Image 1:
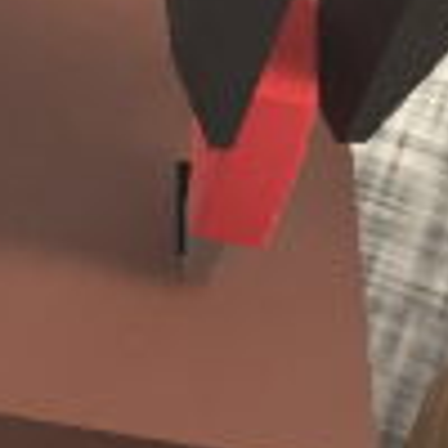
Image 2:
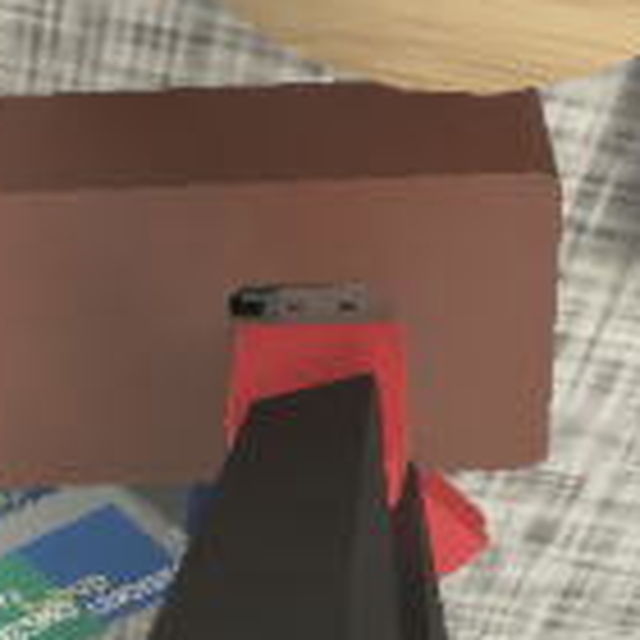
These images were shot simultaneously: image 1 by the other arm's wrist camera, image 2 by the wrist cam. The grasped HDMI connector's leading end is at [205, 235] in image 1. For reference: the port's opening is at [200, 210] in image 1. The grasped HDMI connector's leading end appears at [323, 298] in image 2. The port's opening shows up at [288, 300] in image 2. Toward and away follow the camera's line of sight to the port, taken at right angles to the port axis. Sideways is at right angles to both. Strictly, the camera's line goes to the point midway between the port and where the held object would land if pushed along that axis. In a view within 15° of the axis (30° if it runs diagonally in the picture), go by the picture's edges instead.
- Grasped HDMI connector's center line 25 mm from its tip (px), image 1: [269, 74]
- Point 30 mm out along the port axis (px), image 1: [269, 11]
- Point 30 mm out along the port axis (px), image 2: [276, 496]
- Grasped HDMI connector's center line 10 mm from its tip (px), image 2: [321, 354]
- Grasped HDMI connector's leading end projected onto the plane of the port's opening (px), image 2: [323, 296]
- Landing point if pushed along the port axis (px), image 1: [204, 238]

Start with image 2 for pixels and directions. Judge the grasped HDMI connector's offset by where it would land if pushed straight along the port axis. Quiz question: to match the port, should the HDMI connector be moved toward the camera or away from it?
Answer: Away from it

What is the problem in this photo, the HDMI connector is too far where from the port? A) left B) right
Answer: B

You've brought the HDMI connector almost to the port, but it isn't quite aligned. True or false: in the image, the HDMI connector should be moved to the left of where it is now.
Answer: True

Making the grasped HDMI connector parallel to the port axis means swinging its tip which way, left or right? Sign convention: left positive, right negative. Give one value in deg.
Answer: 0

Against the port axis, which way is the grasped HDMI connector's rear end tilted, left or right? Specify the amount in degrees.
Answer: 0°

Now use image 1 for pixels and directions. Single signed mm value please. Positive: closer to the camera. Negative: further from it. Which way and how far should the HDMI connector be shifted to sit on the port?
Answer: -4

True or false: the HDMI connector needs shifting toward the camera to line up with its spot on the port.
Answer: False

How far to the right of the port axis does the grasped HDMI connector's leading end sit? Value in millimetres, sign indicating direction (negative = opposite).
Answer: 1

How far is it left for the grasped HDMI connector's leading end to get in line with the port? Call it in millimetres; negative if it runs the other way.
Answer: 1
